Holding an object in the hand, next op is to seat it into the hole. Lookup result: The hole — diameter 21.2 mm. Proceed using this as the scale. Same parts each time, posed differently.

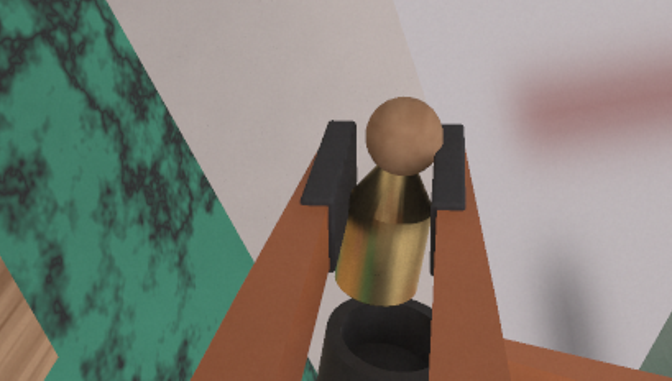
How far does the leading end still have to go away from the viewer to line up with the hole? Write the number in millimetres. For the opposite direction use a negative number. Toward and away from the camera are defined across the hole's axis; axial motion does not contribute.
-0.1
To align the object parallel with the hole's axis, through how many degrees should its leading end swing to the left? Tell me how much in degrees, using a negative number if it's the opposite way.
0
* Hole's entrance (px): [393, 334]
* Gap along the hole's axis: 10.5 mm

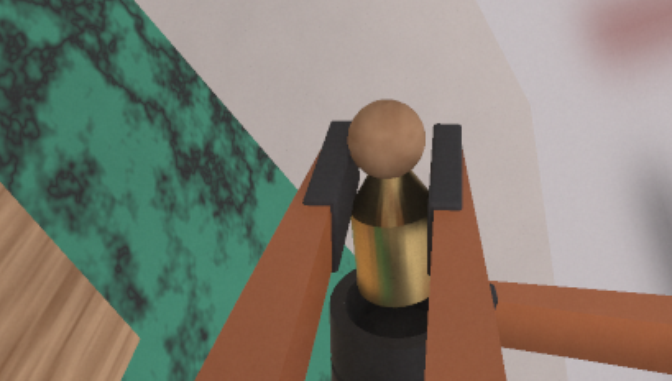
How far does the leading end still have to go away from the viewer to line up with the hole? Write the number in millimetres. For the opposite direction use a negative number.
-1.9
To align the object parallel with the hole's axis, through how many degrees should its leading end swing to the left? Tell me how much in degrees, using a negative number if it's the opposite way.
5
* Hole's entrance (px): [398, 299]
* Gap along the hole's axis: 2.7 mm

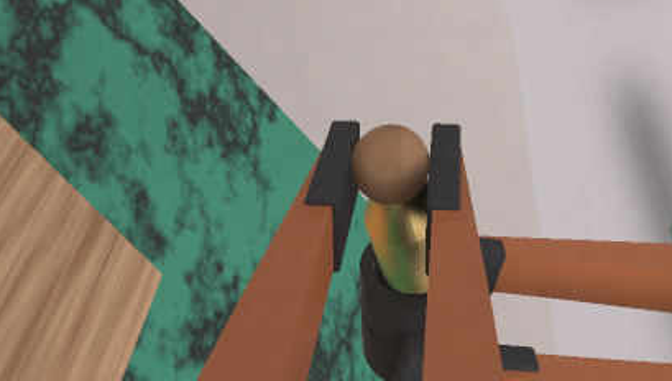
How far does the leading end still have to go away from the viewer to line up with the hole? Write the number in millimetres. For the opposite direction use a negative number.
5.8
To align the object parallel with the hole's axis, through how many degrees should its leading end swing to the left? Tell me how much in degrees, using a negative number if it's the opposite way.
10
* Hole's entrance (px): [420, 262]
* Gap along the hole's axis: 6.0 mm

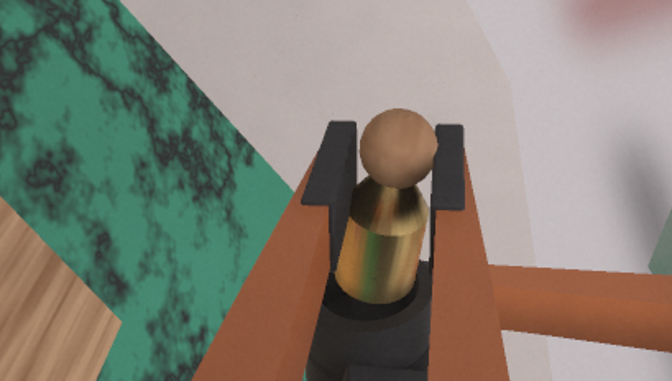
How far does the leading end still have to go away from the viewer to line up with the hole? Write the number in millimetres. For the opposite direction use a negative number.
1.1
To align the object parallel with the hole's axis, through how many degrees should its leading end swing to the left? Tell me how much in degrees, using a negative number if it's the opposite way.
-9
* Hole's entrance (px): [368, 284]
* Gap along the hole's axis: 3.3 mm

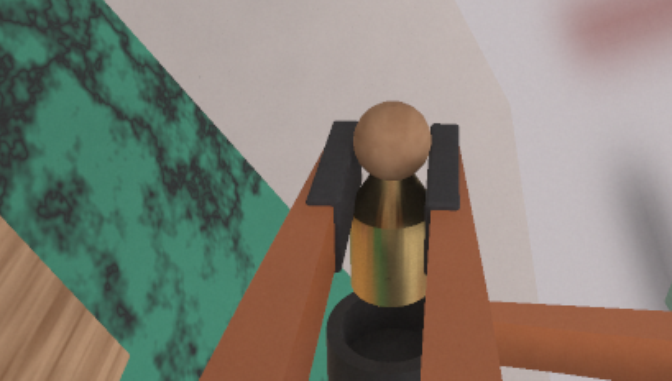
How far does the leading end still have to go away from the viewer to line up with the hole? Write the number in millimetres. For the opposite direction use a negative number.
1.8
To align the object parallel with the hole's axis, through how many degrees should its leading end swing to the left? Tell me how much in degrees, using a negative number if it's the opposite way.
0
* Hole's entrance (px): [391, 324]
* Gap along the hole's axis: 11.8 mm
